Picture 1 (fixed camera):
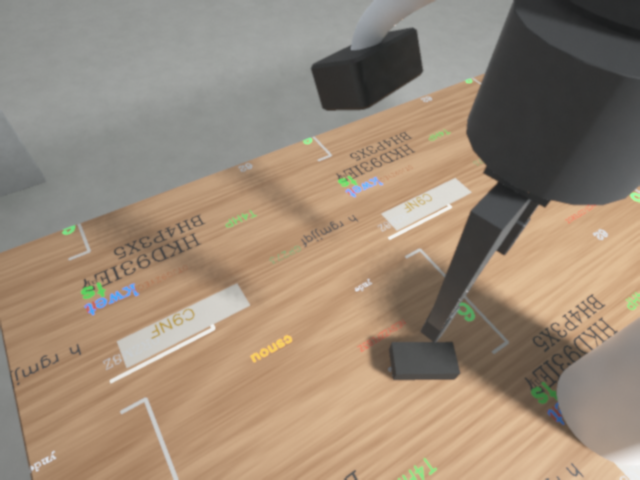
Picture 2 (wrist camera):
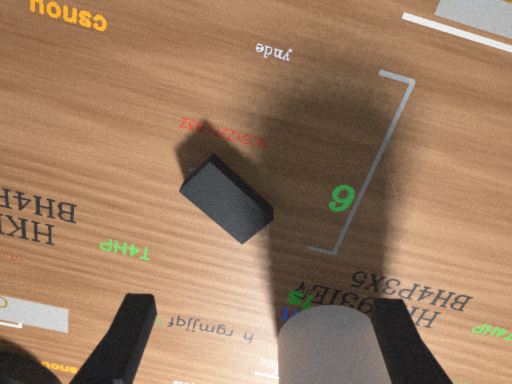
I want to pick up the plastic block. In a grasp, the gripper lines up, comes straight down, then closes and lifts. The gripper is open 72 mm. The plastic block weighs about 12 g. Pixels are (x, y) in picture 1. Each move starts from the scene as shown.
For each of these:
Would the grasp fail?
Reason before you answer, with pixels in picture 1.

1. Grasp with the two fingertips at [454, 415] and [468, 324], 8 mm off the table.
Way in: clear.
The fingers overlap it by 4 mm from their tips.
They only catch its edge, so the first finger pushes it aside.
Answer: Yes.

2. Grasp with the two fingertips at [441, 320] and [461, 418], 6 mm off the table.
Way in: clear.
The fingers overlap it by 7 mm from their tips.
Width at the pads: 23 mm
Once gripped, the pads press on it head-on.
Weight: about 12 g
Center of mass: [423, 360], 21 mm horizontally from the middle of where it's gripped
The pads can hold that.
Answer: No.

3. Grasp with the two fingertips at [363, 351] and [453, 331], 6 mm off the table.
Way in: clear.
The fingers overlap it by 6 mm from their tips.
They meet a corner or a slope.
That's too steep for friction to hold.
Answer: Yes.
